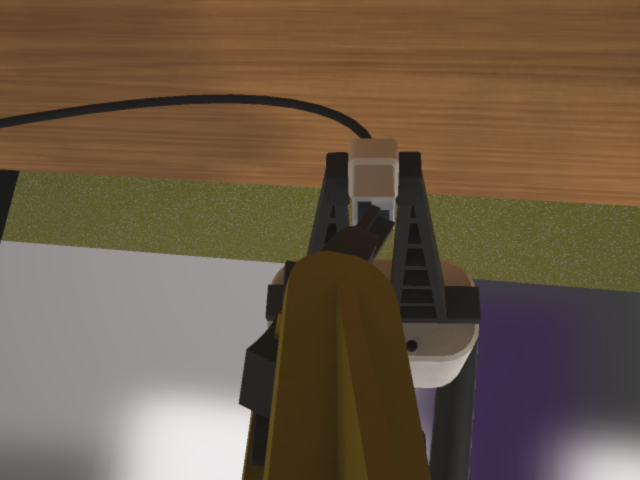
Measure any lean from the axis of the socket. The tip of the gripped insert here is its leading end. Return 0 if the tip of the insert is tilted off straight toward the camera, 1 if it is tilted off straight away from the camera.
1

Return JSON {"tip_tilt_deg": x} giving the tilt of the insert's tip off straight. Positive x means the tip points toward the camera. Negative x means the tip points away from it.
{"tip_tilt_deg": -5}

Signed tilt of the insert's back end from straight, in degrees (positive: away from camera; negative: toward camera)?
-5°

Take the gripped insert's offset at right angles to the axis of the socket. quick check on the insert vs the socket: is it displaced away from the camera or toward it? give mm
away from the camera, 1 mm

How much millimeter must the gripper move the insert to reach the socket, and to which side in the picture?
2 mm to the left

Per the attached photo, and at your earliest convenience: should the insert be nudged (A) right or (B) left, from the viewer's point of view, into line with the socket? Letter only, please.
B

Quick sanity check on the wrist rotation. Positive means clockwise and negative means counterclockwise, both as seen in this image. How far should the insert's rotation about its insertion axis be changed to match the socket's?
-13°

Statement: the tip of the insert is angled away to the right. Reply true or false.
true

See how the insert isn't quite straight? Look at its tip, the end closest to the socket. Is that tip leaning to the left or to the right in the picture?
Right

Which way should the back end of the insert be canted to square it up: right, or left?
It should be canted right.
